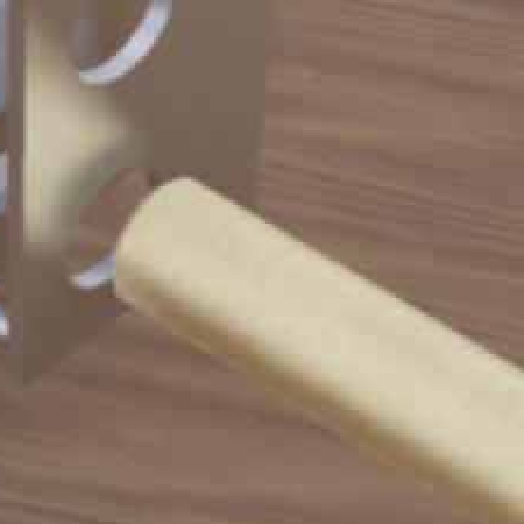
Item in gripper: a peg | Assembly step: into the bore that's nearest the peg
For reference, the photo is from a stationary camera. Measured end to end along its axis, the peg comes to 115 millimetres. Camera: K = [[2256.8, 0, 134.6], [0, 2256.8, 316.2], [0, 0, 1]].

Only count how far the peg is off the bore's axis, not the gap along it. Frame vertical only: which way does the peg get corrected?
Toward the bottom
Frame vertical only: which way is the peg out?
Toward the top
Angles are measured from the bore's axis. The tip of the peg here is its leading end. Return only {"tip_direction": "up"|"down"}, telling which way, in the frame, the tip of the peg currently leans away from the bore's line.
{"tip_direction": "down"}
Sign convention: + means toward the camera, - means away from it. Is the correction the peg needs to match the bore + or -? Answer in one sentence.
The correction is +.
